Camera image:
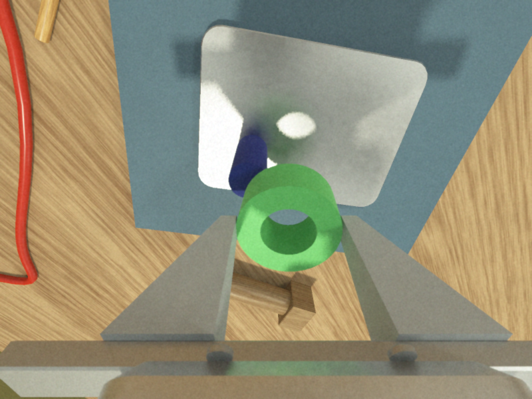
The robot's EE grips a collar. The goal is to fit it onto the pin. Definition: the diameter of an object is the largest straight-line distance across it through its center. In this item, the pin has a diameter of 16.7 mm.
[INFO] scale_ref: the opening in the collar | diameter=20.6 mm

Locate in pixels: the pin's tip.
(247, 181)

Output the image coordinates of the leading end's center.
(288, 205)

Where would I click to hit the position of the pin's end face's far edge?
(248, 198)

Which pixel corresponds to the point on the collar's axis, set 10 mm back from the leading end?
(288, 218)

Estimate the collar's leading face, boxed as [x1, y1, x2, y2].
[243, 163, 333, 240]

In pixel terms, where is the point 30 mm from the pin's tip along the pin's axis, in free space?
(242, 223)

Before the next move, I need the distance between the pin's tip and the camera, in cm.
11.2 cm

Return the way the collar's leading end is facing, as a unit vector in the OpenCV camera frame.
[0.07, -0.50, 0.86]

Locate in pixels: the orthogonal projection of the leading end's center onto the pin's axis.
(247, 185)

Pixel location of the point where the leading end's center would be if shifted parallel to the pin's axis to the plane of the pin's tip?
(287, 200)

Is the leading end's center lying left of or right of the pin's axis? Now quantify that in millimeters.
16.9 mm right

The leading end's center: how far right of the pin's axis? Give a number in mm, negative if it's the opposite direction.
16.9

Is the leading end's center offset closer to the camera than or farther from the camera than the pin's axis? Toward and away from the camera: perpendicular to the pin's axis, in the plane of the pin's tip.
Farther
